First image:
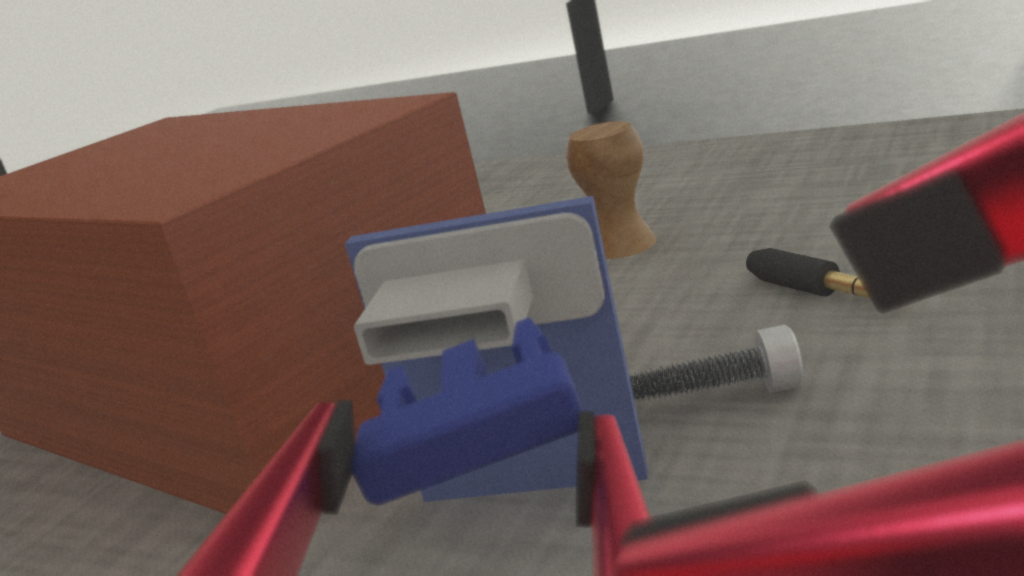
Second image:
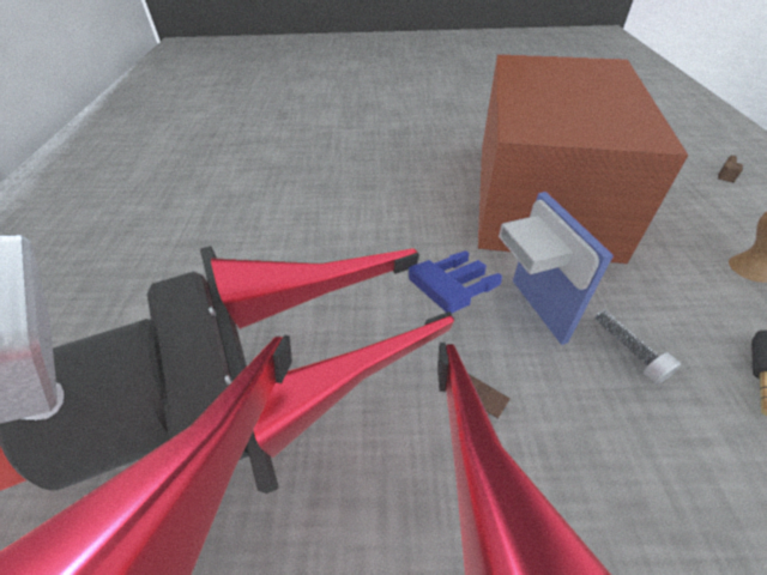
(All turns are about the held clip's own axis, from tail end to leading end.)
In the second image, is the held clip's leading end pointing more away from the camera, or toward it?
away
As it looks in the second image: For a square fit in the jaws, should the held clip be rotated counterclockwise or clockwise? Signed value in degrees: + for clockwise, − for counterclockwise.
21.9
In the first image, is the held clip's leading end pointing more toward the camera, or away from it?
away
